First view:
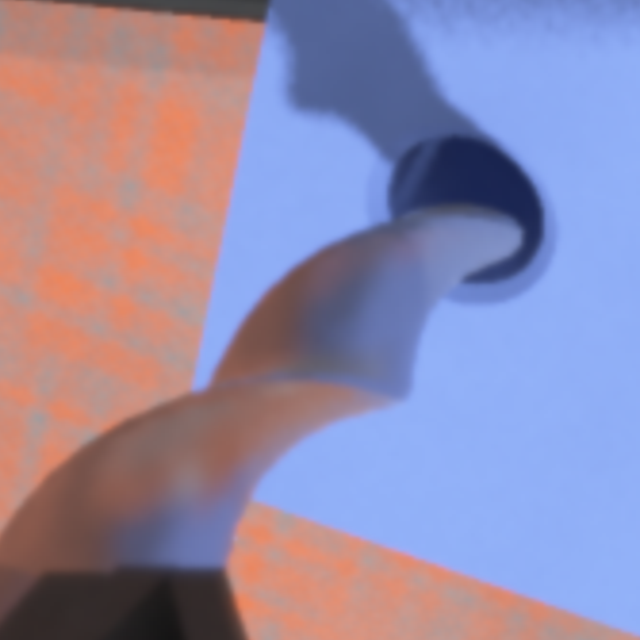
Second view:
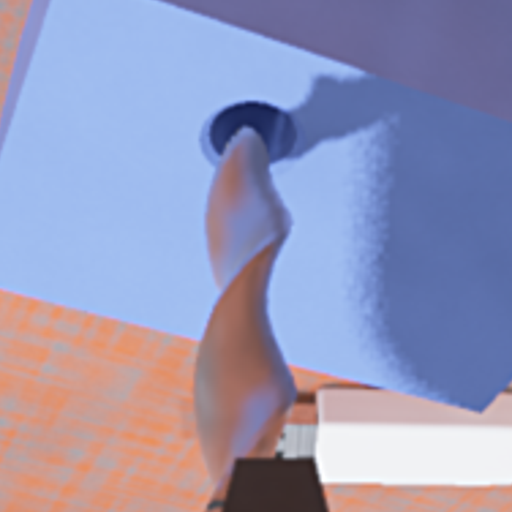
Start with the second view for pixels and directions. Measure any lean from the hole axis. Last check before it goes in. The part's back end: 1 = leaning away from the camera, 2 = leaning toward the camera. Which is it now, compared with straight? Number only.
2
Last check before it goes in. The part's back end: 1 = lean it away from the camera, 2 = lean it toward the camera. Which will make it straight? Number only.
1
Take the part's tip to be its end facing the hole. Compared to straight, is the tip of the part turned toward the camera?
No
